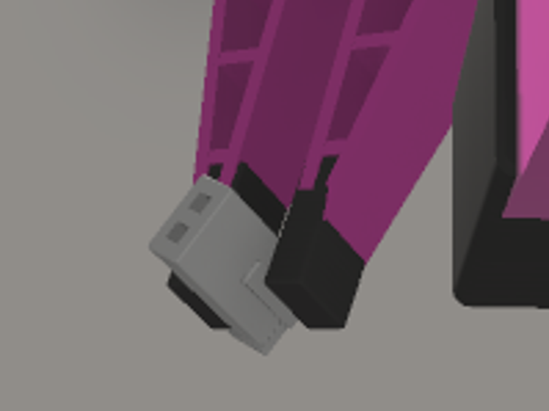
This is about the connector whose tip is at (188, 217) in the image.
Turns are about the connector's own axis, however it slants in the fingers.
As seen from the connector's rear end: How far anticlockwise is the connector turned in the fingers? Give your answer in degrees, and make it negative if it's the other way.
24
